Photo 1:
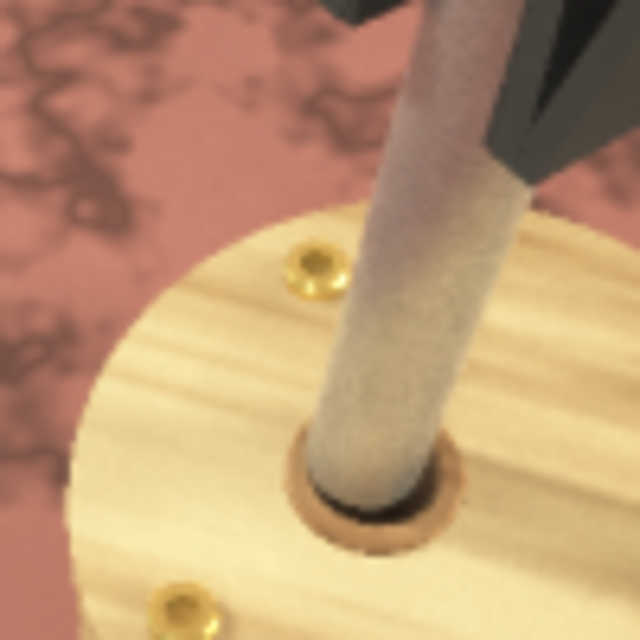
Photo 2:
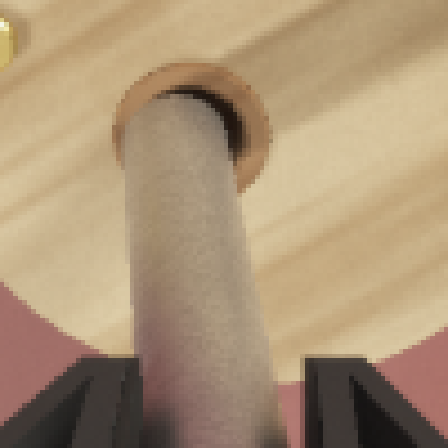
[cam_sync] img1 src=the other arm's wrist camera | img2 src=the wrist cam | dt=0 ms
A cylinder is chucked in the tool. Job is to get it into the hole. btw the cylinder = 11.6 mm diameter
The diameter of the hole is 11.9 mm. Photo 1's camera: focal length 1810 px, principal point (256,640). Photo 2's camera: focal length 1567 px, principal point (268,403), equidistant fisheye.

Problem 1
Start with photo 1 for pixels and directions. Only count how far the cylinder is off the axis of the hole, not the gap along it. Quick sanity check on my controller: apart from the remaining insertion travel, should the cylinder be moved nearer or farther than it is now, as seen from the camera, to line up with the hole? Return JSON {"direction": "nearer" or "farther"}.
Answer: {"direction": "nearer"}
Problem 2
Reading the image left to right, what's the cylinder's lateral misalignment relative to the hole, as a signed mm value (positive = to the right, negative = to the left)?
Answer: -1 mm
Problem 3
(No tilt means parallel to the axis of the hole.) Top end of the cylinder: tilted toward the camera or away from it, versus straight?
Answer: Toward
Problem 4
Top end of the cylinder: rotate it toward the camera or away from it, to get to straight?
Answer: Away
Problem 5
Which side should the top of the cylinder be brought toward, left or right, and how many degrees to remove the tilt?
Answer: Left, 4.6°
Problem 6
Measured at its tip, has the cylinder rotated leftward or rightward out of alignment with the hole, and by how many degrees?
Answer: Leftward, 4.6°
